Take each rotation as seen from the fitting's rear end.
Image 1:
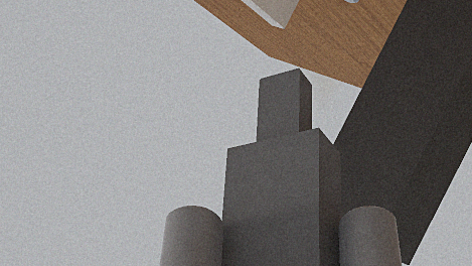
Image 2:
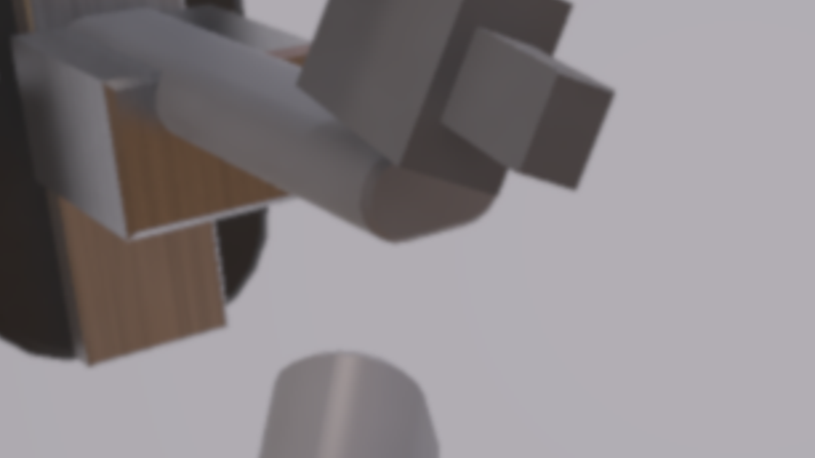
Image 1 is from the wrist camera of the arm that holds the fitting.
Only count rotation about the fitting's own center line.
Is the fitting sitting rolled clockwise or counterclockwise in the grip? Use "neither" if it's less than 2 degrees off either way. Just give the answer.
Counterclockwise

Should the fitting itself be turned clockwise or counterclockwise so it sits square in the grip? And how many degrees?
Clockwise, 27 degrees
